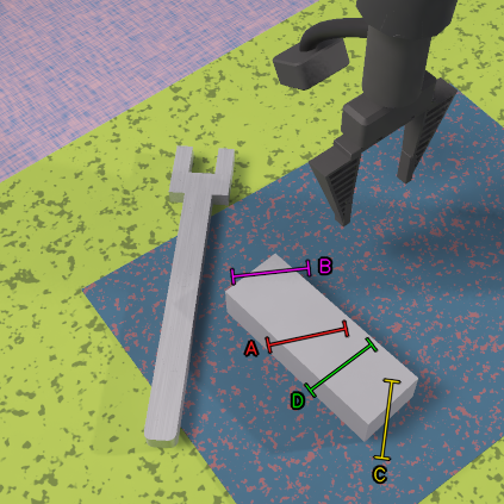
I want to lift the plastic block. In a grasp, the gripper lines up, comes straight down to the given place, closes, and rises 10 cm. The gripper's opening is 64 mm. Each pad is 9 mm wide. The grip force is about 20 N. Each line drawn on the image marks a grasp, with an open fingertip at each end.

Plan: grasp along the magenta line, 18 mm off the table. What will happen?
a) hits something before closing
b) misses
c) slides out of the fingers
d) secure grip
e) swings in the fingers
c
